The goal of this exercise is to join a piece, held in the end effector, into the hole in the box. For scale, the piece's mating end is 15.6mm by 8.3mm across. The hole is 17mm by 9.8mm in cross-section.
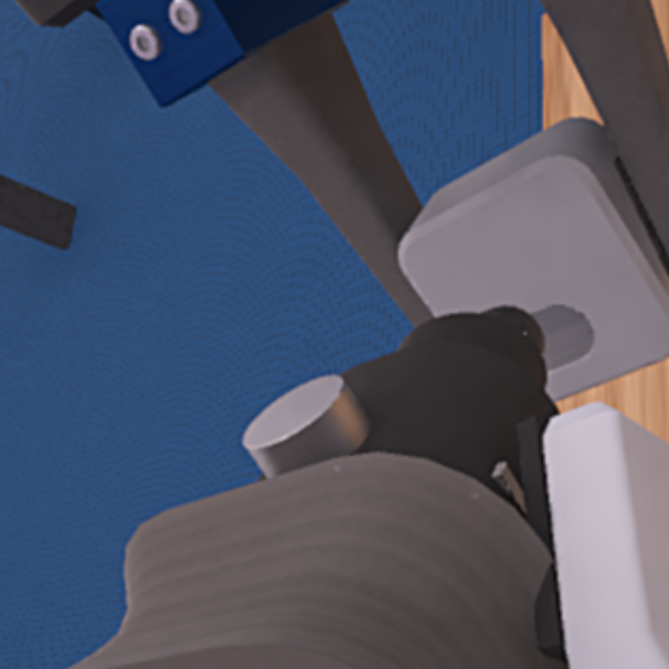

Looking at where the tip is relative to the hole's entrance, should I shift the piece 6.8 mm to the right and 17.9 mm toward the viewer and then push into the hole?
Not yet. That move goes the wrong way. Twist the piece 5° anticlockwise, as seen from its tail end. Move the piece 6.8 mm to the right and 17.9 mm away from the viewer. Then slide it straight in.

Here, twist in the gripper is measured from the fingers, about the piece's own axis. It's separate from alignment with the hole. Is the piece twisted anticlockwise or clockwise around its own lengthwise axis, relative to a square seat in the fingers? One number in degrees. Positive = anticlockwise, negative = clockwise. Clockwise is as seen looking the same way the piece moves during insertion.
-5
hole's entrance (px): [540, 344]
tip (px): [483, 345]
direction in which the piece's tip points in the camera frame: [0.31, -0.54, 0.78]
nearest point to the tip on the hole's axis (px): [489, 472]
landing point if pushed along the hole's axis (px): [538, 228]
